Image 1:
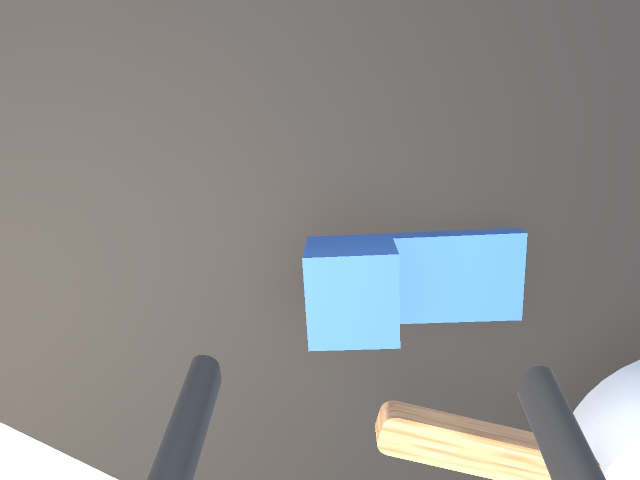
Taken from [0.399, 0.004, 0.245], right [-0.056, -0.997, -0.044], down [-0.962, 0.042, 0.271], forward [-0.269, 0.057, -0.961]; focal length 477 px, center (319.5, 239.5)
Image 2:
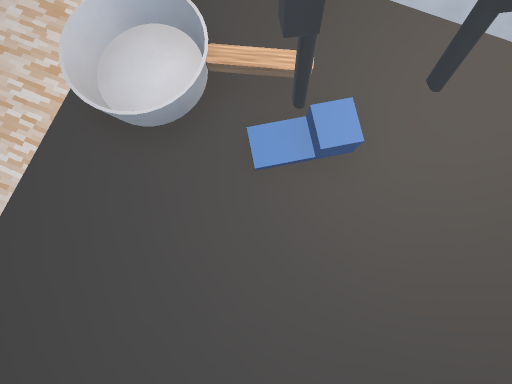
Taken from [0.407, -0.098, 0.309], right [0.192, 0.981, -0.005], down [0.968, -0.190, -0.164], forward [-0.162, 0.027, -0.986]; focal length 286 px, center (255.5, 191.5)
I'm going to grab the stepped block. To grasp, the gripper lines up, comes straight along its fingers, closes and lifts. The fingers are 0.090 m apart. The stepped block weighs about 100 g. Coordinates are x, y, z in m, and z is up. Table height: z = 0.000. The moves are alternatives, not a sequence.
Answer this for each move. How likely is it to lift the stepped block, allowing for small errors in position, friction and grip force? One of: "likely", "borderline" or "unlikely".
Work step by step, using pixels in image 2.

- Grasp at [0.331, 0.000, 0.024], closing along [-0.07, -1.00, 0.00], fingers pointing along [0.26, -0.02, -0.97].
Open fingertips: [292, 153] and [378, 142]
Their height above the table: 0.024 m
Way in: clear.
The fingers overlap it by 0.016 m from their tips.
Width at the pads: 0.044 m
Once gripped, the pads press on it head-on.
Weight: about 100 g
Center of mass: [316, 134]
The pads can hold that.
Answer: likely

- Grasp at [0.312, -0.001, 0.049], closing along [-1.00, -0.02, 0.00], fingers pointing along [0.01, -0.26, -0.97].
Open fingertips: [324, 79] and [349, 166]
Their height above the table: 0.049 m
Way in: clear.
Between the pads: nothing. They close 0.010 m short of it.
Answer: unlikely

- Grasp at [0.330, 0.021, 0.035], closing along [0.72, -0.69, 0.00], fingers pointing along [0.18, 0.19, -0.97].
Open fingertips: [335, 177] and [380, 104]
Their height above the table: 0.035 m
Way in: clear.
The fingers overlap it by 0.004 m from their tips.
They meet a corner or a slope.
That's too steep for friction to hold.
Answer: unlikely

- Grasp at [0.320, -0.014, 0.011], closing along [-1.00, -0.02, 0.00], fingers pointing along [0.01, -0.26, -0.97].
Open fingertips: [307, 107] and [327, 184]
Their height above the table: 0.011 m
Way in: clear.
The fingers overlap it by 0.030 m from their tips.
Width at the pads: 0.047 m
Once gripped, the pads press on it head-on.
Weight: about 100 g
Center of mass: [316, 134]
The pads can hold that.
Answer: likely

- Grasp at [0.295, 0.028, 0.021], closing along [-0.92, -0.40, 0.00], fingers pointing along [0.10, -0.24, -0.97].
Open fingertips: [327, 81] and [379, 146]
Their height above the table: 0.021 m
Way in: clear.
The fingers overlap it by 0.016 m from their tips.
They meet a corner or a slope.
That's too steep for friction to hold.
Answer: unlikely

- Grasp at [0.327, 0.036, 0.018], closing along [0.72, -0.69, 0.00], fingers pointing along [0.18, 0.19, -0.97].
Open fingertips: [345, 175] and [386, 107]
Their height above the table: 0.018 m
Way in: clear.
The fingers overlap it by 0.022 m from their tips.
They meet a corner or a slope.
That's too steep for friction to hold.
Answer: unlikely

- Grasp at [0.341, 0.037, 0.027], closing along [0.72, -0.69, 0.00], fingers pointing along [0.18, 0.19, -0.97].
Open fingertips: [351, 186] and [394, 115]
Their height above the table: 0.027 m
Way in: clear.
Between the pads: nothing. They close 0.004 m to the side of it.
Answer: unlikely
